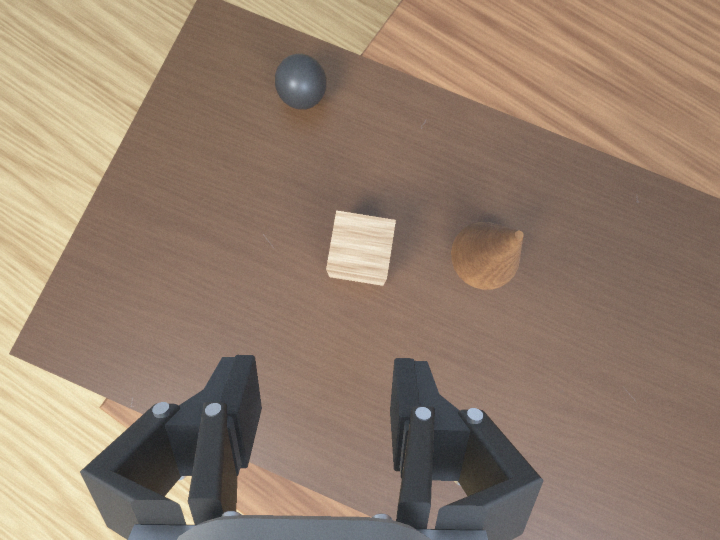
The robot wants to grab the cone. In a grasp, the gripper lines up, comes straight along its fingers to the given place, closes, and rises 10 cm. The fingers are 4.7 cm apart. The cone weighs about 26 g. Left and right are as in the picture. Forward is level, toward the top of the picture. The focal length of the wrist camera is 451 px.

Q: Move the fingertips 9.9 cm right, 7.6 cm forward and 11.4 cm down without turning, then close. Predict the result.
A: It's held firmly, and lifts cleanly.

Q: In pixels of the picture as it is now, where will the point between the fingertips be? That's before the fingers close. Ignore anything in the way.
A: [495, 240]
